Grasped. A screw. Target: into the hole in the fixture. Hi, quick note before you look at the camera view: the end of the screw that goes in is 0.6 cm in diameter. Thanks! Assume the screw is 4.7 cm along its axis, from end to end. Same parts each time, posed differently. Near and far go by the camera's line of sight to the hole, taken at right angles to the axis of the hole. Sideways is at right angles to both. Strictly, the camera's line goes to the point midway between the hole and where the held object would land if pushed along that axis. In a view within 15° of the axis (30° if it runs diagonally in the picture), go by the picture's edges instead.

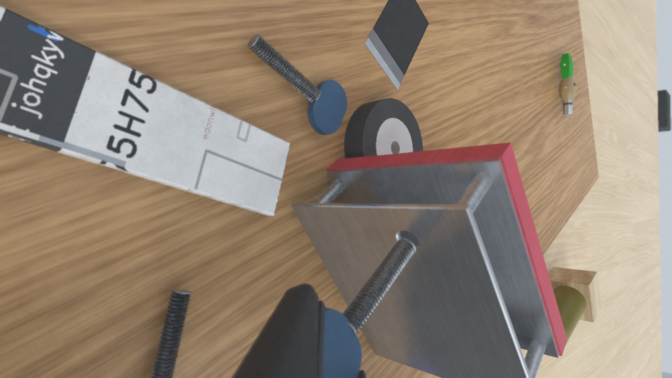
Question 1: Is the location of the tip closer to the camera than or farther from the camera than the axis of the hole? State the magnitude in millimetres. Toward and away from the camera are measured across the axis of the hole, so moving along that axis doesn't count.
Closer, 1.6 mm
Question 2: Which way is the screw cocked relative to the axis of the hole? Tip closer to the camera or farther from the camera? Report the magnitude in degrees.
0.0°
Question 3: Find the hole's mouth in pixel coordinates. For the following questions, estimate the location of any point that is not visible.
(407, 240)
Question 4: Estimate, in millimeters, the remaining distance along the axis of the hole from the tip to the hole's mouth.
2.7 mm

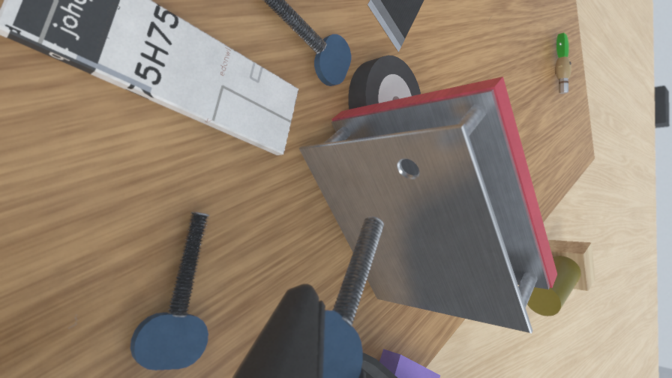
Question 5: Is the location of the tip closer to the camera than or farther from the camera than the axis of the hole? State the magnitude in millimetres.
Farther, 1.6 mm
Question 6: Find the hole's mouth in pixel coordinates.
(408, 169)
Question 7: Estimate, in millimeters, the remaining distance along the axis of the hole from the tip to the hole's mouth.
24.0 mm

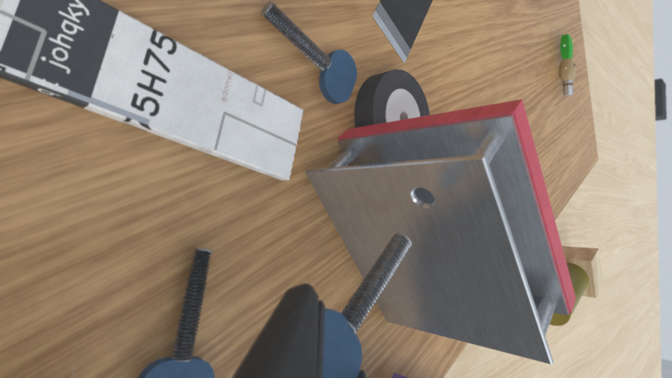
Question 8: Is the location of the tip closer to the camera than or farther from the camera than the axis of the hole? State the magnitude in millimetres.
Farther, 3.5 mm
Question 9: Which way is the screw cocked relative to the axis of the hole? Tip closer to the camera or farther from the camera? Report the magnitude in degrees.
Closer, 0.7°
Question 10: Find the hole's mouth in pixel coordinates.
(422, 197)
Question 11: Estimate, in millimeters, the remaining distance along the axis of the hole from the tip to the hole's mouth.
15.0 mm

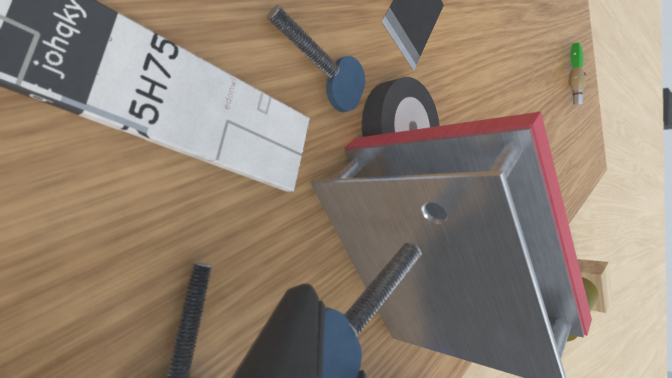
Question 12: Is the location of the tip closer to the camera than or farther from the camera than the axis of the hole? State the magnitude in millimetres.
Farther, 7.3 mm
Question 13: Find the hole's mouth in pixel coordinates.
(434, 213)
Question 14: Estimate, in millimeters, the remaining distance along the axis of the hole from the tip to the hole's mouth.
9.9 mm

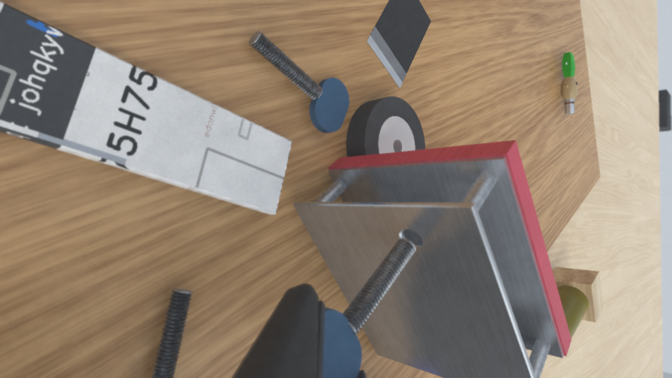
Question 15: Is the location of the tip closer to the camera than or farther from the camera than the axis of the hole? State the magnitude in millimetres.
0.0 mm
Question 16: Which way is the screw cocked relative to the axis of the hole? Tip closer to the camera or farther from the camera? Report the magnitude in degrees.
0.0°
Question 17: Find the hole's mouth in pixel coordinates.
(411, 239)
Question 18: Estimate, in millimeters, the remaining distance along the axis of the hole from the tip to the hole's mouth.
2.6 mm

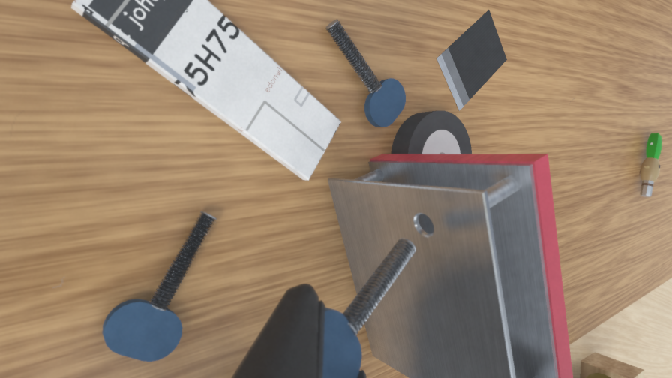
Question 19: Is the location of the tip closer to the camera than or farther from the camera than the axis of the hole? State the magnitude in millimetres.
Closer, 0.3 mm
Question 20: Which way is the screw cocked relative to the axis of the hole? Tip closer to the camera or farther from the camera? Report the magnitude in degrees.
Farther, 1.7°
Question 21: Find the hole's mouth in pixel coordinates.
(423, 225)
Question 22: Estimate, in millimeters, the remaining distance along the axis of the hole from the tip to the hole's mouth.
9.7 mm

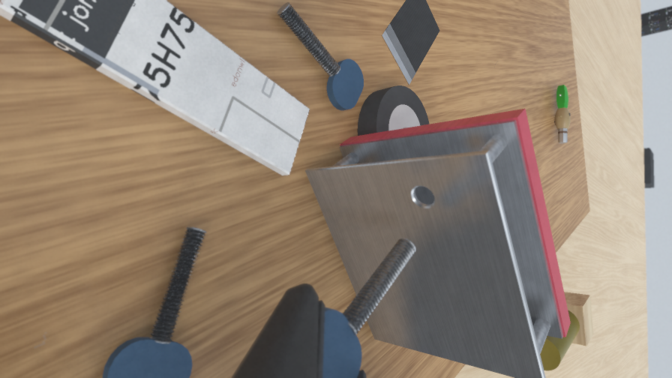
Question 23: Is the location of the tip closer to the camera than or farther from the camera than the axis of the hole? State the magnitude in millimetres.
Farther, 6.0 mm
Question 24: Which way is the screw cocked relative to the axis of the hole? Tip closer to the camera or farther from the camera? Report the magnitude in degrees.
Closer, 5.7°
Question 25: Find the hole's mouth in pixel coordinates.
(422, 197)
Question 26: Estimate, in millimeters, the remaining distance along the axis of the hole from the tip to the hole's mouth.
13.8 mm

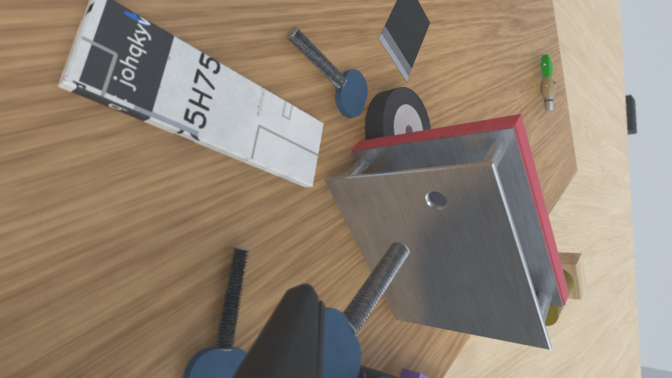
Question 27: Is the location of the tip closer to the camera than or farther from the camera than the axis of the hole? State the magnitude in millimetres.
Closer, 2.8 mm
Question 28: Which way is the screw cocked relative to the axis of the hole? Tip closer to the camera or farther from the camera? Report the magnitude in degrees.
Farther, 2.3°
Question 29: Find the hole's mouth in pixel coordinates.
(436, 200)
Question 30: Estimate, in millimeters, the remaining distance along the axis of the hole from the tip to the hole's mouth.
28.5 mm
